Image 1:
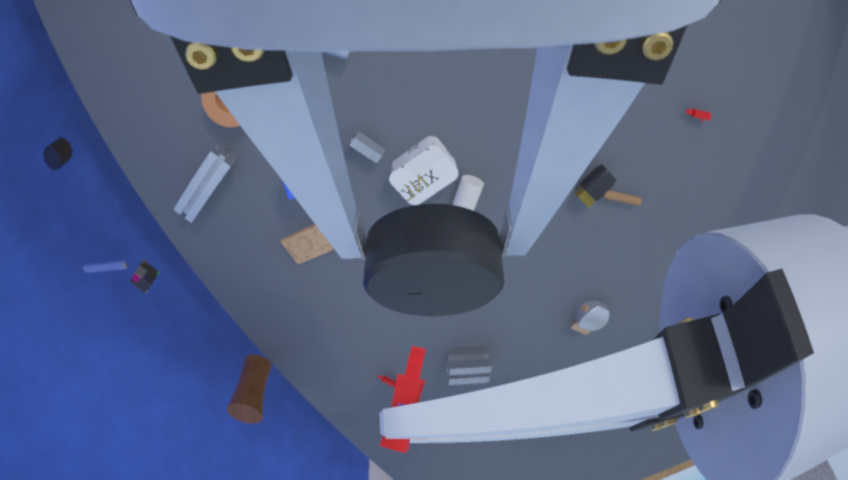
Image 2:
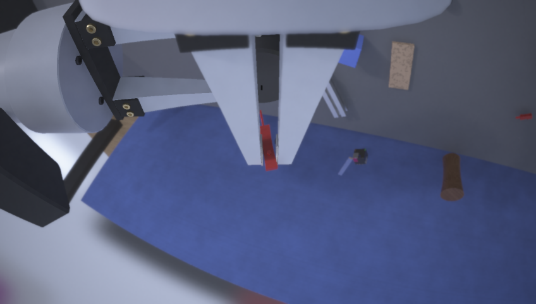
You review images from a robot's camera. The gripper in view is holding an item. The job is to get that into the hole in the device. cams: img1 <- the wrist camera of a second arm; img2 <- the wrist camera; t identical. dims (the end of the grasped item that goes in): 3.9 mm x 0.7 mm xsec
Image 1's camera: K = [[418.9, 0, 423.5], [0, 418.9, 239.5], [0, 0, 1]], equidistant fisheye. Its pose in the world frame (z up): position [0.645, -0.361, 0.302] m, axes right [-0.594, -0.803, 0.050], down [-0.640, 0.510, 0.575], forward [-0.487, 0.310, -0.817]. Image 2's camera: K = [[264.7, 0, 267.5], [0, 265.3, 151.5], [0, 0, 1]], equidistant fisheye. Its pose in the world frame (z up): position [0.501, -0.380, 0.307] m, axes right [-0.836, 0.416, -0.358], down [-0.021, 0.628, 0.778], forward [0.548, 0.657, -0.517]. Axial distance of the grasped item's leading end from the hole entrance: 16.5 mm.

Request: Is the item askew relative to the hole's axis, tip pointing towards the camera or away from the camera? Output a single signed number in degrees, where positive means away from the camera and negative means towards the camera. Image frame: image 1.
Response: -13
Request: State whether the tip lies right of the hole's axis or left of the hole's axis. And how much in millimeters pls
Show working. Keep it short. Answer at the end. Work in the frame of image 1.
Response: Tip at (418, 347), hole at (414, 293)
Gap along the axis ≈ 16.5 mm
Pushed straight in, it lands at (419, 292)
Its miss has a component of 5.2 px right
Scale that way ≈ 3.48 px/mm
Offset = 5.2 / 3.48 = 1.5 mm
=> 1.5 mm right
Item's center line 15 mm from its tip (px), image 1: (405, 401)
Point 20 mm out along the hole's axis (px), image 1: (413, 360)
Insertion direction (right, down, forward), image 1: [0.00, -0.84, 0.54]
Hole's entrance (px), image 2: (261, 87)
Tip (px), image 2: (260, 111)
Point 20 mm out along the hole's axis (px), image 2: (261, 119)
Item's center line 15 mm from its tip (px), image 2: (266, 141)
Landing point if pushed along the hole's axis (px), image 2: (260, 85)
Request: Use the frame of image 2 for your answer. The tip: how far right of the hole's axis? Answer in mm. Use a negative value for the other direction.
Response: -0.6
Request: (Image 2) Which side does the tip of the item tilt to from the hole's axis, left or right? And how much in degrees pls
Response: 11° left
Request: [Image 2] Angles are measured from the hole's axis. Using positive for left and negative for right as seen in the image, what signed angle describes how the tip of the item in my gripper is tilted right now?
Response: 11°
